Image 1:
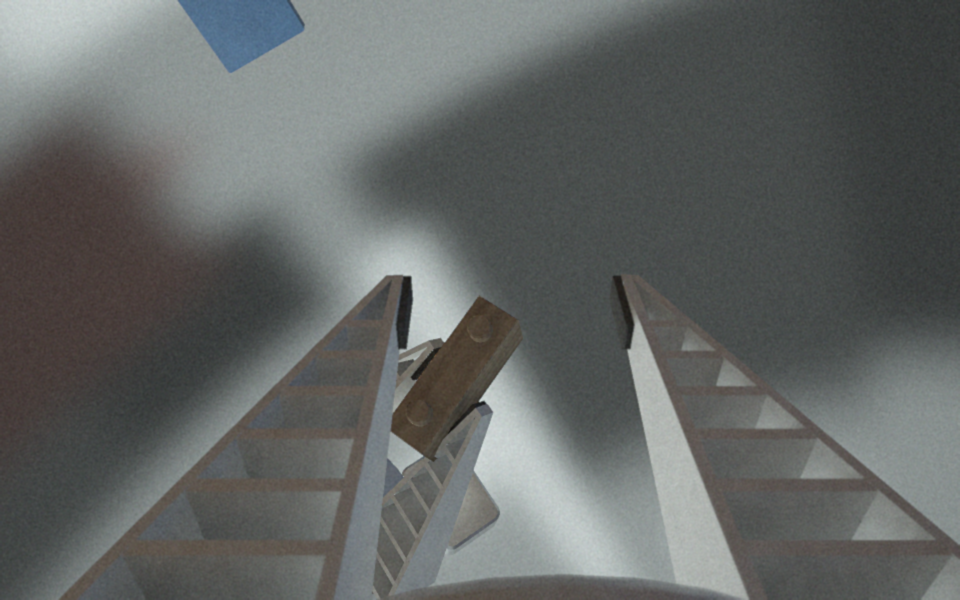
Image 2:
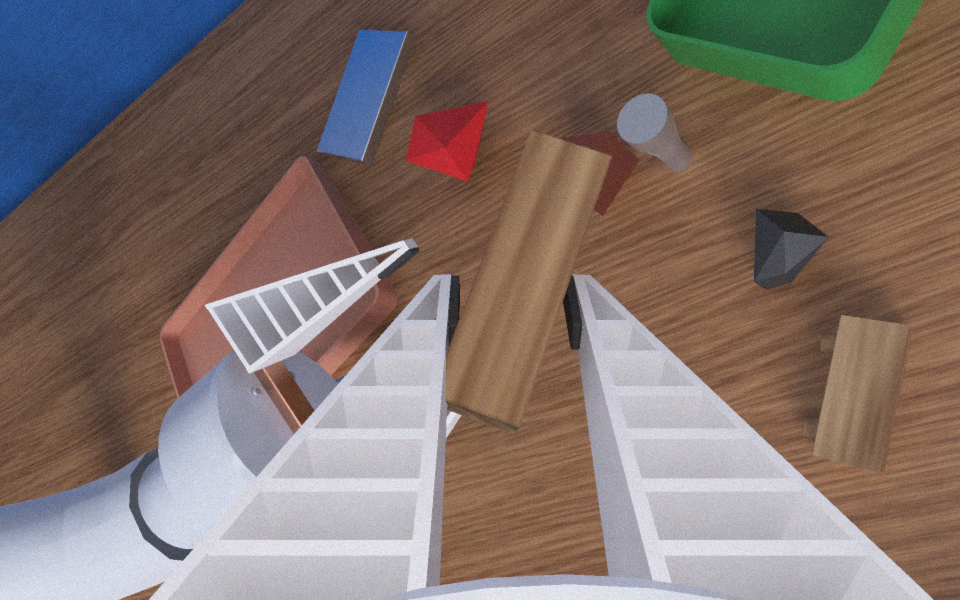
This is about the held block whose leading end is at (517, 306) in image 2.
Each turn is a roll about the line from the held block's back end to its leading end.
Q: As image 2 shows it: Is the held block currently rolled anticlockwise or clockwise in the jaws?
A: Clockwise

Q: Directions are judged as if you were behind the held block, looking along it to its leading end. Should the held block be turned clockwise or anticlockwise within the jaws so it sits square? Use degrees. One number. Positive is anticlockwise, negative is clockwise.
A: +19.9

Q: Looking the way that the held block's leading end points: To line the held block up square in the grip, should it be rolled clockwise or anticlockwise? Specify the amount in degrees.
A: Anticlockwise, 19.9°
